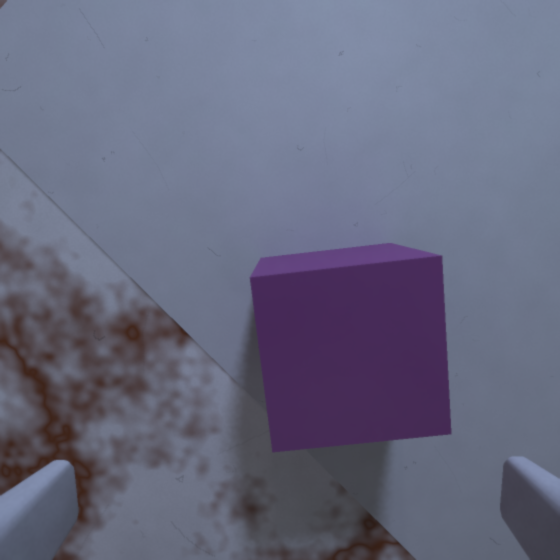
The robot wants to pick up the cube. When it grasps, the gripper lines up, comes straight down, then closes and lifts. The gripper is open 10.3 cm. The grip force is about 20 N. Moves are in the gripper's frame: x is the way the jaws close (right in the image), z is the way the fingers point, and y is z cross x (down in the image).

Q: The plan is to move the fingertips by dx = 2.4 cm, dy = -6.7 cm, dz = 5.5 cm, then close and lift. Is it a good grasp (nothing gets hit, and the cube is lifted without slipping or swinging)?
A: No.
